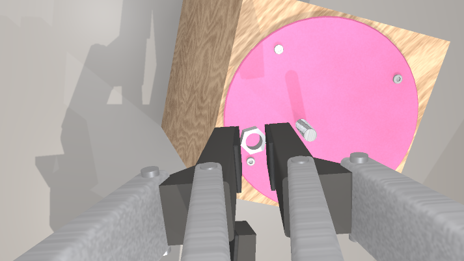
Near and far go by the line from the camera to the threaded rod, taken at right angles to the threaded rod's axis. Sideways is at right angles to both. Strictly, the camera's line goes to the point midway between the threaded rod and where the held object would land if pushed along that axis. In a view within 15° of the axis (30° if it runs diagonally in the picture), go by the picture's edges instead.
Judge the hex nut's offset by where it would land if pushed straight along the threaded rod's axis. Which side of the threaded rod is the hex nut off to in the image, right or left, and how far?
Left, 22.2 mm
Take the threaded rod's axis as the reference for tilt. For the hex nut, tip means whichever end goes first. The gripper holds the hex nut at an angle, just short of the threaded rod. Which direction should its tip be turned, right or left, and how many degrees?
Right, 7 degrees
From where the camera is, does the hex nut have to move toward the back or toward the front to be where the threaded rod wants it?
back
